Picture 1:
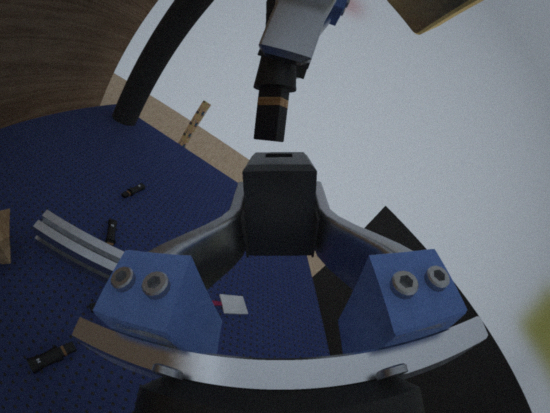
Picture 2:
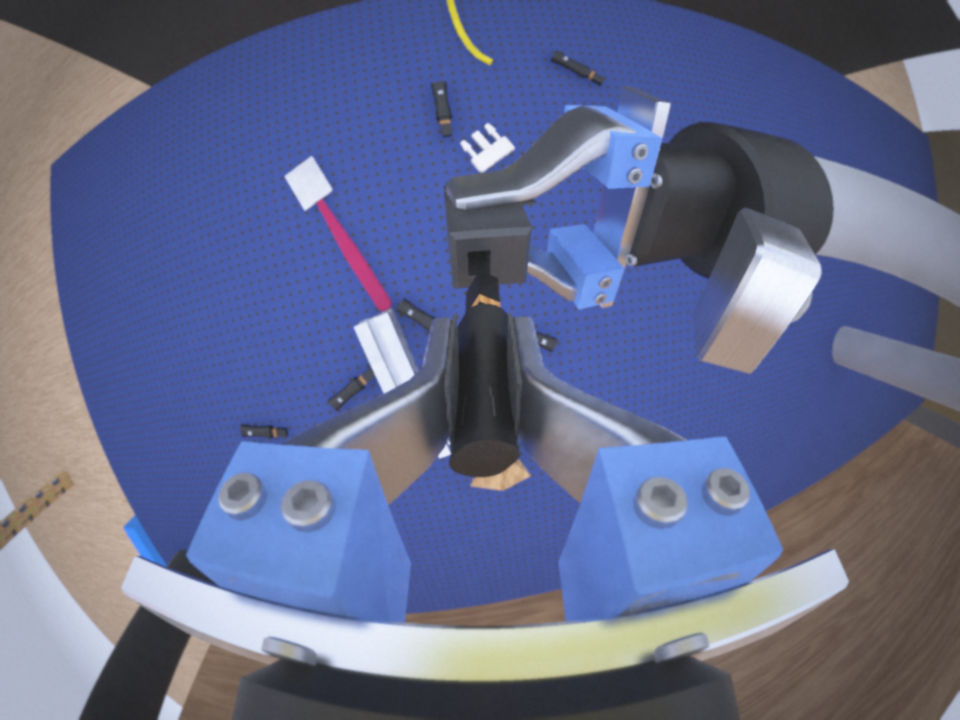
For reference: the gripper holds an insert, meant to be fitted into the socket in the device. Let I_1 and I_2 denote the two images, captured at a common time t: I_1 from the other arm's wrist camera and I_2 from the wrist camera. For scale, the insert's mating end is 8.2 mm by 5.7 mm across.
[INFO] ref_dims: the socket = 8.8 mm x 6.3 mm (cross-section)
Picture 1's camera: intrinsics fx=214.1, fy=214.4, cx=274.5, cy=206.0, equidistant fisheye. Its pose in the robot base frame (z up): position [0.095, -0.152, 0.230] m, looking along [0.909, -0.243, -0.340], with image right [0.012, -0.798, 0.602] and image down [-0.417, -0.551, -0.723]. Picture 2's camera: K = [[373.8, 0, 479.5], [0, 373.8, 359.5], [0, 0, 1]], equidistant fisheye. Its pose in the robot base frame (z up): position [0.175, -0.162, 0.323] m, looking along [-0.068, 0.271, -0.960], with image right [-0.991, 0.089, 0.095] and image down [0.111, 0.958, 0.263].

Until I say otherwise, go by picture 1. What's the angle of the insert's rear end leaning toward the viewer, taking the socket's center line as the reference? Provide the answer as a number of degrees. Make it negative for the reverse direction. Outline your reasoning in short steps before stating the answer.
If it were straight, the insert would be seen about 83° from end-on
It's seen about 90° from end-on
Its rear end leans 90 - 83 = 7° away from the viewer, so its tip points toward the viewer
So: -7
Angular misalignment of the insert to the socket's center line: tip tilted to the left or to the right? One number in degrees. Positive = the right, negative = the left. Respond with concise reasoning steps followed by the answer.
Tip at (268, 140)
20 mm back along its center line: (275, 81)
If it were straight, that would be at (267, 79)
The difference has a component of 7.9 px to the right
At about 3.15 px/mm, that's 7.9 / 3.15 = 2.5 mm
Its rear end leans asin(2.5 / 20) = 7° that way, so its tip points to the left
So: -7
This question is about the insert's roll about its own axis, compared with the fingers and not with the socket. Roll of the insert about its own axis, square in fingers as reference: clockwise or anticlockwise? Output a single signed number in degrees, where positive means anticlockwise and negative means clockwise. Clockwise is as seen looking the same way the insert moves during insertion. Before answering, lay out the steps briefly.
Across its tip, its midline runs from (258, 139) to (279, 141)
Square in the fingers, that would run from (256, 139) to (280, 142)
So it's rolled about 28° clockwise
So: -28
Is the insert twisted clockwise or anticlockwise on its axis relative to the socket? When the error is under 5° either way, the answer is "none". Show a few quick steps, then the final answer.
Across its tip, its midline runs from (258, 139) to (279, 141)
Matched to the socket, that would run from (256, 139) to (280, 142)
So it's rolled about 28° clockwise
So: Clockwise
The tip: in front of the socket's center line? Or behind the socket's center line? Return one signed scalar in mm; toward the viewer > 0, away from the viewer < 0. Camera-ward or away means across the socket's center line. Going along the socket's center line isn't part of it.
-0.1
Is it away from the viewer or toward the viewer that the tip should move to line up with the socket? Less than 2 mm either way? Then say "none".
none
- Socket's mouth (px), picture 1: (278, 155)
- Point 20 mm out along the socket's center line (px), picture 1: (278, 94)
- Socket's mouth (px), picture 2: (479, 264)
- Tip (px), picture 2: (481, 284)
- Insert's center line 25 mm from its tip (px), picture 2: (482, 348)
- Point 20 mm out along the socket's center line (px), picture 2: (490, 316)
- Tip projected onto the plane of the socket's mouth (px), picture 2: (479, 272)
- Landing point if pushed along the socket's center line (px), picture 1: (268, 155)
